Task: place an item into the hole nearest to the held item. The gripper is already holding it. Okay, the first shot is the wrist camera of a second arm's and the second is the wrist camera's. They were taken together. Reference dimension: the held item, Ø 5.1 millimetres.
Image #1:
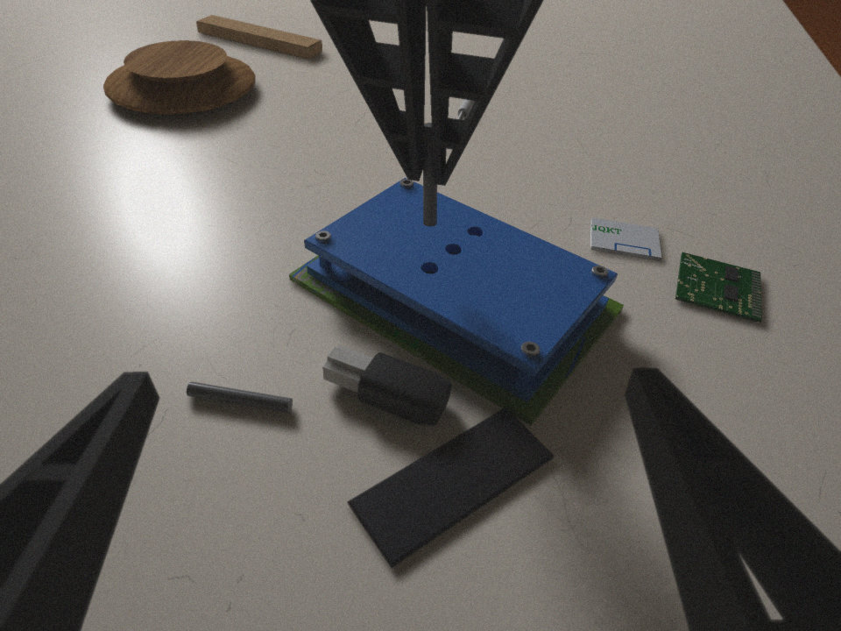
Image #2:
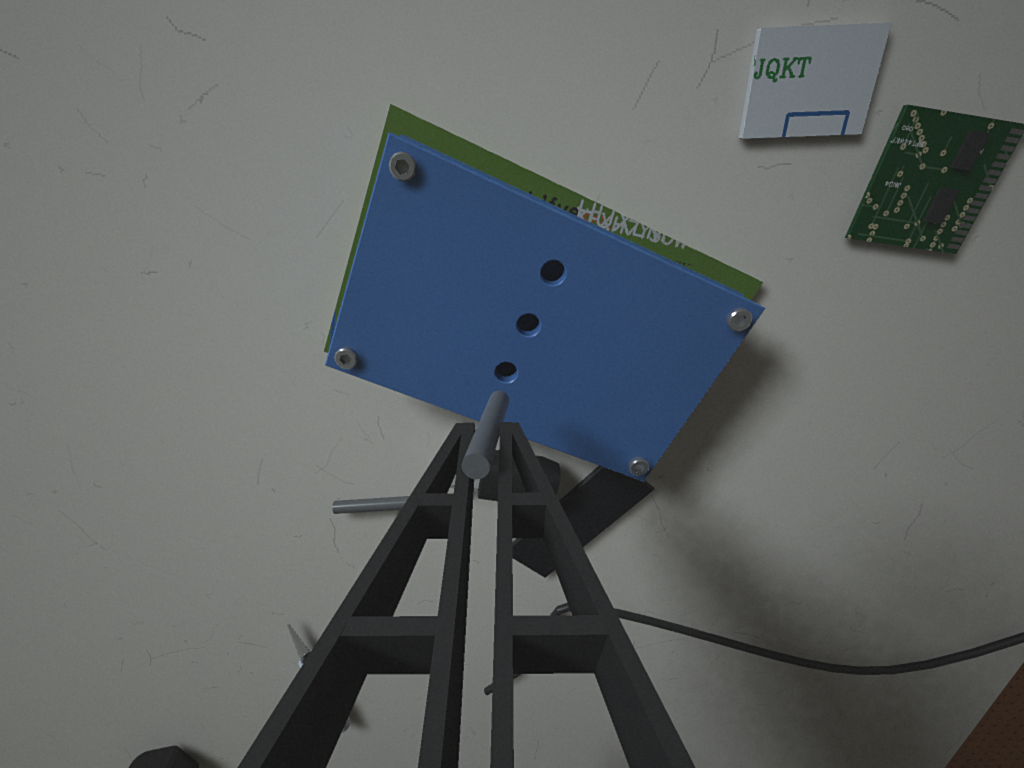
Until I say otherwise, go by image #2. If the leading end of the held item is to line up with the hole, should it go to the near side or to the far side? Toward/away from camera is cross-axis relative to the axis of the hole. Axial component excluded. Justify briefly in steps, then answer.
Image #2: tip at [499, 400], hole at [506, 372]
Image #1: tip at [430, 223], hole at [430, 267]
Let g be the gap along the axis, d the offset away from image #2's camera, and s the offset to the right in image #2
s ≈ -1.6 mm
In image #2 it looks 7.0 mm out along the axis: 0.43 g + 0.9 d + 0.01 s = 7.0
In image #1 it looks 16.1 mm out along the axis: 0.78 g - 0.61 d - 0.14 s = 16.1
Solving: g = 19.3 mm, d = -1.4 mm
=> Far side
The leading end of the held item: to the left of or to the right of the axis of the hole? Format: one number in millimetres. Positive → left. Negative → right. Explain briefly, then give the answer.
Tip at [499, 400], hole at [506, 372]
Gap along the axis ≈ 19.3 mm
Pushed straight in, it lands at [501, 368]
Its miss has a component of 5.4 px left
Scale that way ≈ 3.44 px/mm
Offset = 5.4 / 3.44 = 1.6 mm
=> 1.6
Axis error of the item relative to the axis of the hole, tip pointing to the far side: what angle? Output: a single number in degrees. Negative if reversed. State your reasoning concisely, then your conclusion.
Tip at [499, 400]
30 mm back along its center line: [480, 452]
If it were straight, that would be at [496, 474]
The difference has a component of 20.1 px to the near side
At about 4.25 px/mm, that's 20.1 / 4.25 = 4.7 mm
Its back end leans asin(4.7 / 30) = 9° that way, so its tip points to the far side
=> 9
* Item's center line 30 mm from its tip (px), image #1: [430, 141]
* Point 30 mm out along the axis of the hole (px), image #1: [435, 201]
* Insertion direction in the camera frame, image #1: [-0.05, 0.72, 0.69]
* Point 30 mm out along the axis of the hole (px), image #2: [505, 427]
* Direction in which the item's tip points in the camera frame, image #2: [0.10, -0.29, 0.95]
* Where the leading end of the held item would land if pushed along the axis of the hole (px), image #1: [427, 264]
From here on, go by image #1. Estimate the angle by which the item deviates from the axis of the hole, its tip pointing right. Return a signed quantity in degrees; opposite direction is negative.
4
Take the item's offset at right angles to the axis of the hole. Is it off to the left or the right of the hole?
left
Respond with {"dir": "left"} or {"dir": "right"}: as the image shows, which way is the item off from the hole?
{"dir": "left"}
